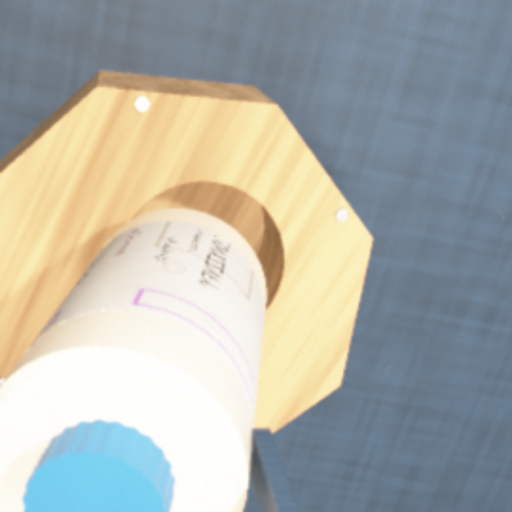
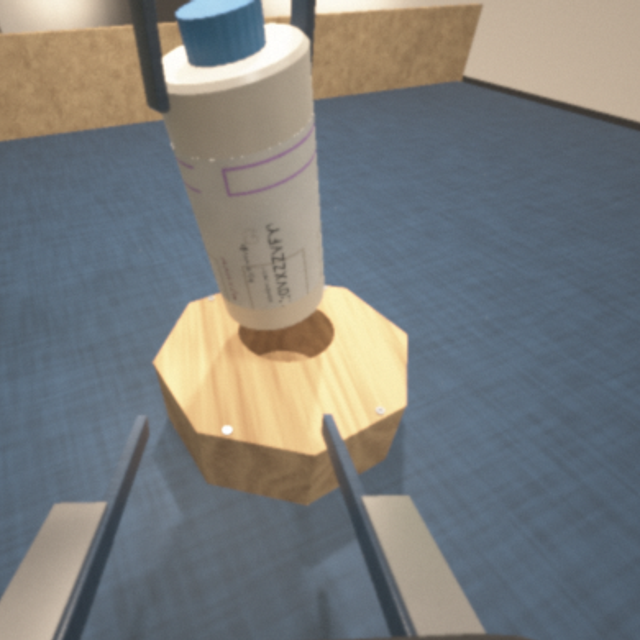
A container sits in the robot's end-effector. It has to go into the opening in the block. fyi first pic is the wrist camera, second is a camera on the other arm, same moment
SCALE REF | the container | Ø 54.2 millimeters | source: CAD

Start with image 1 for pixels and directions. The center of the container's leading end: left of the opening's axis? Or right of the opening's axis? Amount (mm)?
Left, 9.1 mm
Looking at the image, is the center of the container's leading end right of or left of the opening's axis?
Left
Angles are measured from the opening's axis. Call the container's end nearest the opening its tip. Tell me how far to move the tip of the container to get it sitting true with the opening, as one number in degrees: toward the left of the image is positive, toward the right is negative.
11°
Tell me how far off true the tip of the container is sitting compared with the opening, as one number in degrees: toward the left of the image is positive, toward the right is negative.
-11°
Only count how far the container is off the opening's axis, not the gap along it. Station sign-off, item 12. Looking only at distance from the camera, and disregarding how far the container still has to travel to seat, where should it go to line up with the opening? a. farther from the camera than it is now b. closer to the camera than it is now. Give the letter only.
a
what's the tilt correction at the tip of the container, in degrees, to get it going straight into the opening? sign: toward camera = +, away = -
+3°
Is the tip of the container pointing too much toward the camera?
No
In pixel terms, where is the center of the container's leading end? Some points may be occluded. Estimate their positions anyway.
[178, 293]
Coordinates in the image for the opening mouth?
[201, 266]
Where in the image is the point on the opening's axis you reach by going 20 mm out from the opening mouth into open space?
[206, 286]
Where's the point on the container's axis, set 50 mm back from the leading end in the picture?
[153, 360]
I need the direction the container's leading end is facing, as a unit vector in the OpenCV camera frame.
[0.14, -0.45, 0.88]
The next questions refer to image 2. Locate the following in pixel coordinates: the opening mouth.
[286, 329]
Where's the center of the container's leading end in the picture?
[273, 295]
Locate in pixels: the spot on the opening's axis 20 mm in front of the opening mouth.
[287, 300]
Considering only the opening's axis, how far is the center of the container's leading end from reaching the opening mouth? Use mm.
27.0 mm
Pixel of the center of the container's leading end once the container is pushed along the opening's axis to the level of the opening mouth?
[273, 334]
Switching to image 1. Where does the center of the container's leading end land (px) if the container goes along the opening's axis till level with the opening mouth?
[173, 265]
